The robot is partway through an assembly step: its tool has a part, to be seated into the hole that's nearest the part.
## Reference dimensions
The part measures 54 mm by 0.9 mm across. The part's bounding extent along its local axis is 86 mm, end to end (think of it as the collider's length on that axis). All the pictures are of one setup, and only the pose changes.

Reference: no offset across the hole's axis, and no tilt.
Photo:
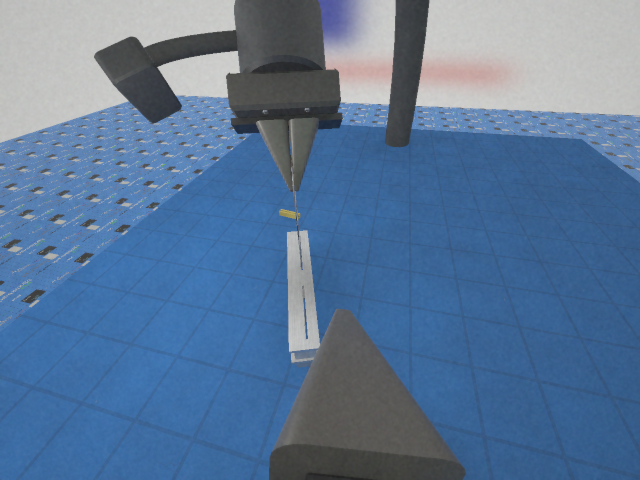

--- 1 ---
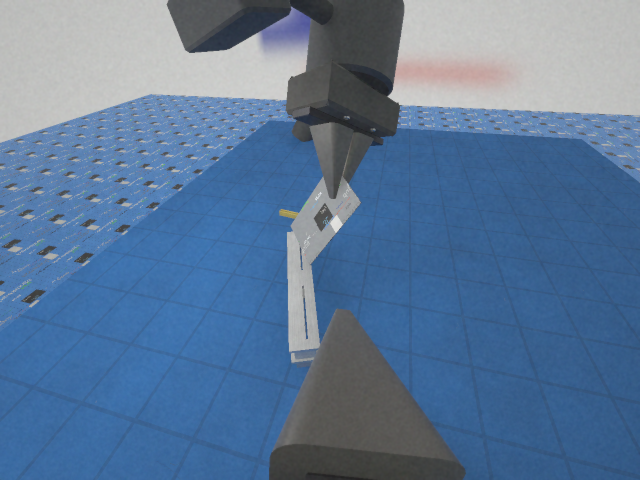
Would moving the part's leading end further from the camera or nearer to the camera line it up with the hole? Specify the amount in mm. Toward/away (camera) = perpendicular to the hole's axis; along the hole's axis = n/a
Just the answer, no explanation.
further, 3.6 mm

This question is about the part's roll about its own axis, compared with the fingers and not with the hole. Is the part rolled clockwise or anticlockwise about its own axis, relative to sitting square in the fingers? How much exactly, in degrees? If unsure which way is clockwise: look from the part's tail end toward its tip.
clockwise, 3.8°
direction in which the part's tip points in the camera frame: [-0.52, 0.64, 0.56]
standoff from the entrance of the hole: 13.0 mm

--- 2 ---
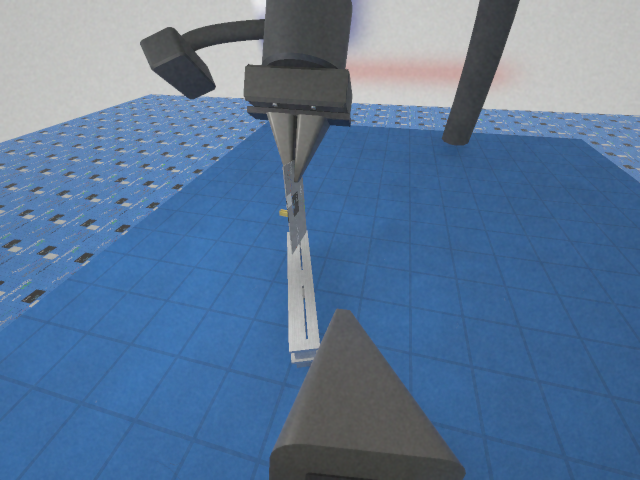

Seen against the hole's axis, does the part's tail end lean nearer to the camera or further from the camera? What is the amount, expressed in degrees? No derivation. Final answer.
further, 13.9°

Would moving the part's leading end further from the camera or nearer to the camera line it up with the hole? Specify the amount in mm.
nearer, 5.6 mm

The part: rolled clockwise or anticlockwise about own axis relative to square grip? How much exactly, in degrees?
clockwise, 0.9°
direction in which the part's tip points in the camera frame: [0.04, 0.89, 0.46]
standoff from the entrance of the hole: 8.6 mm

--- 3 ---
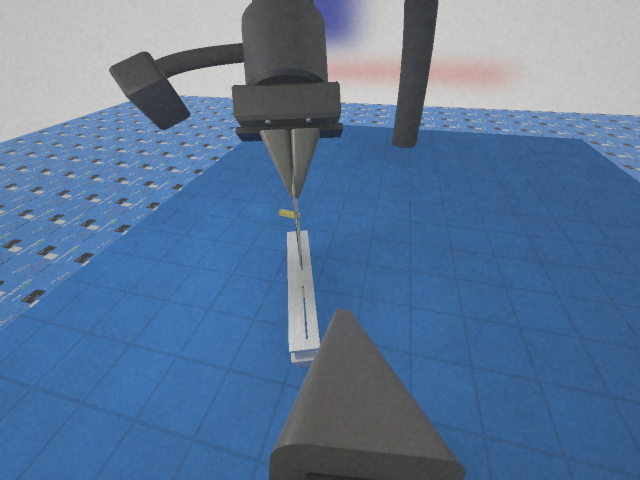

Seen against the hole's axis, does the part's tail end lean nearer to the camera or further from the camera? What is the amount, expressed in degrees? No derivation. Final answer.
nearer, 0.3°

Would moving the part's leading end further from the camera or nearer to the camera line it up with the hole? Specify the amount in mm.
nearer, 3.7 mm

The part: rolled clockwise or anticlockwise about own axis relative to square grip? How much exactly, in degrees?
0.0°
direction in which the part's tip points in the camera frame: [0.02, 0.75, 0.67]
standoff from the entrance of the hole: 0.3 mm

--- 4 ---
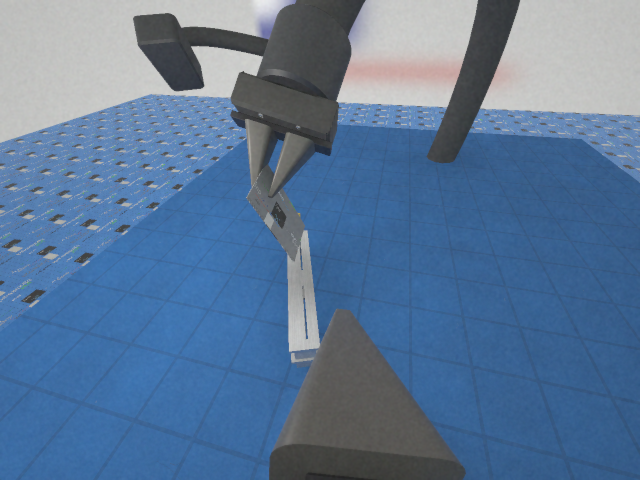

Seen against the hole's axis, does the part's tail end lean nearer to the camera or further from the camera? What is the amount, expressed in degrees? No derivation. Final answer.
nearer, 0.3°

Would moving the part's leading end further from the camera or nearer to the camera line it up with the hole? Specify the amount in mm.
nearer, 6.5 mm

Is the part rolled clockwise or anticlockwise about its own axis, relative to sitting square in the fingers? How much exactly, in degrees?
anticlockwise, 6.7°
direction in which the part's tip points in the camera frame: [0.38, 0.66, 0.65]
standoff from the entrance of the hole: 6.7 mm

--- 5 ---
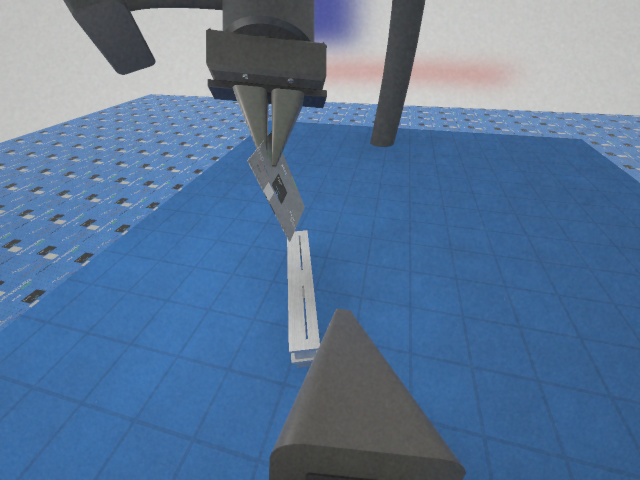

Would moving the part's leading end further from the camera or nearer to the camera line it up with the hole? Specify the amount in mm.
nearer, 5.8 mm

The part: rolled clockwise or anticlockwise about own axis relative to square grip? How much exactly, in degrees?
clockwise, 19.9°
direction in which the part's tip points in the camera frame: [0.28, 0.70, 0.66]
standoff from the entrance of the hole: 33.8 mm

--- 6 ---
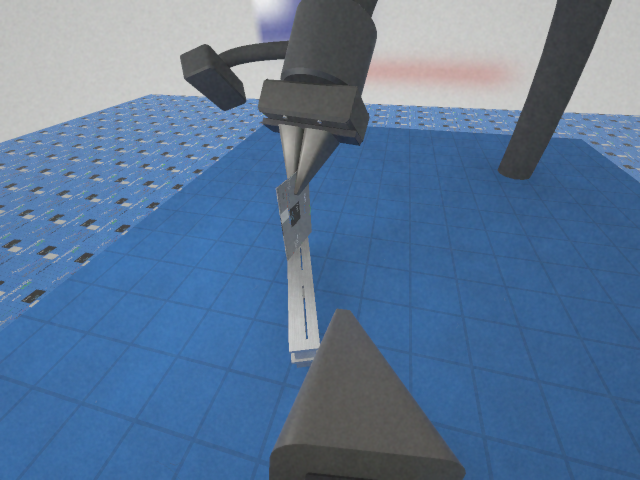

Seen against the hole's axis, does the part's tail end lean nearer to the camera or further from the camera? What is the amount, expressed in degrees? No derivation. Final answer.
0.0°

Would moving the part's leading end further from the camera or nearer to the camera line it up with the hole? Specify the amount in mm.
nearer, 9.7 mm

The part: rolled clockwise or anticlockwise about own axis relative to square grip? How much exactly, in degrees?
0.0°
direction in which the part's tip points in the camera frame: [0.02, 0.75, 0.66]
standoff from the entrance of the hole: 0.2 mm

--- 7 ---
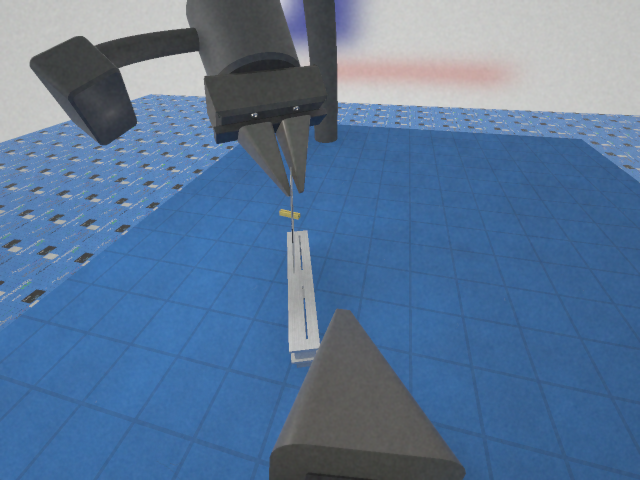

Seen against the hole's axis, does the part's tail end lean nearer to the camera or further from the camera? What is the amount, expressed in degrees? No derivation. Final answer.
further, 5.7°

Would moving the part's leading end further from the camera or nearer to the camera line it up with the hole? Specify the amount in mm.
further, 18.3 mm

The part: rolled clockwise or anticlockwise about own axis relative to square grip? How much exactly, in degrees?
clockwise, 23.3°
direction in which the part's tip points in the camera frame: [-0.04, 0.82, 0.58]
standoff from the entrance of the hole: 12.7 mm
